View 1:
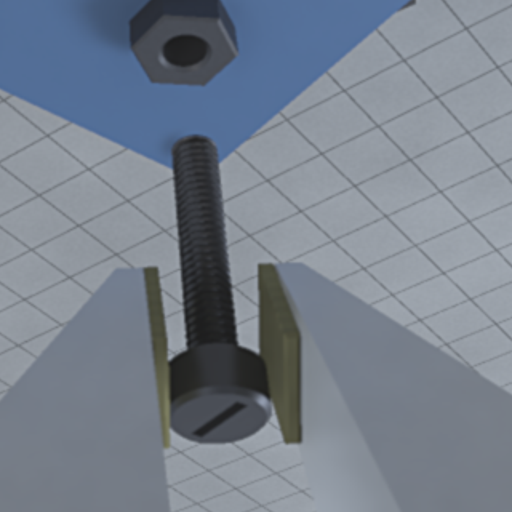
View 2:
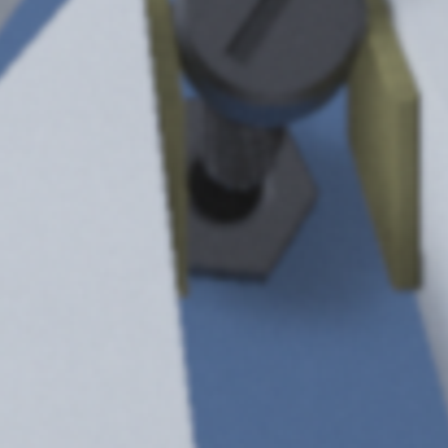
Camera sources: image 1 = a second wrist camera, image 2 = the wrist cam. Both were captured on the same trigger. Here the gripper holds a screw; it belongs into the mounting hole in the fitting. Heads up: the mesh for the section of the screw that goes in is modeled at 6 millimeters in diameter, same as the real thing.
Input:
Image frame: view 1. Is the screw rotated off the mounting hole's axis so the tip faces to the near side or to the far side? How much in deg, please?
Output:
0°

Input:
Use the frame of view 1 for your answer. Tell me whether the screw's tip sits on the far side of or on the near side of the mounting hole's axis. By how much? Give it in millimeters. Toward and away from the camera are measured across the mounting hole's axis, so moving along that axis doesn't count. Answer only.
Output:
1 mm to the near side

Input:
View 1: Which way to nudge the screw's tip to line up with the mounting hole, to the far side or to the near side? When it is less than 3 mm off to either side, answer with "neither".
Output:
neither
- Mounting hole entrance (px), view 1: (185, 53)
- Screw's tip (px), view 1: (194, 148)
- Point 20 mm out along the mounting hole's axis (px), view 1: (195, 164)
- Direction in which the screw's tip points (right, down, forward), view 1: [-0.03, -0.68, 0.73]
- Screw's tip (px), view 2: (238, 147)
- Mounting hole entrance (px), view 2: (226, 182)
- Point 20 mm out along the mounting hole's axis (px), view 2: (238, 125)
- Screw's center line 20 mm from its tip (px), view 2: (254, 80)
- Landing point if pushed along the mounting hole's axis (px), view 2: (227, 197)
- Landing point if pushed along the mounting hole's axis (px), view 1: (184, 47)
